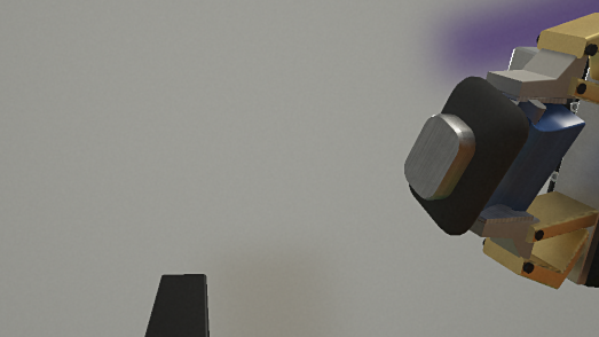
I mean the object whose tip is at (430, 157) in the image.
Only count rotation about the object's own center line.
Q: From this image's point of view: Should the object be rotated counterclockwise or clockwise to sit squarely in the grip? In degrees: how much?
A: Counterclockwise, 19°

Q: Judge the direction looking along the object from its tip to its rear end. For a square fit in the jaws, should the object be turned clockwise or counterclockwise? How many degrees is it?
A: Counterclockwise, 19°

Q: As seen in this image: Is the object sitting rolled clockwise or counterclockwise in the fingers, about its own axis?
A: Clockwise
